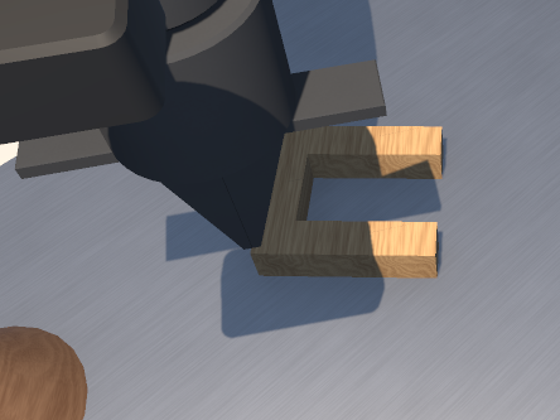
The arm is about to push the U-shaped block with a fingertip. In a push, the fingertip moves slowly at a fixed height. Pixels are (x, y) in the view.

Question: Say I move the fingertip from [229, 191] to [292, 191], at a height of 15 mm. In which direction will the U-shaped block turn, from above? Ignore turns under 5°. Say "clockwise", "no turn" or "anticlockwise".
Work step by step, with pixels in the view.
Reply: In the view, it goes mostly right.
The center of mass is at [340, 198]. Projected to the push's height, it's at [339, 192].
The push's line passes through the center of mass.
Pushing right, through the center of mass, slides it with almost no turn.
Answer: no turn
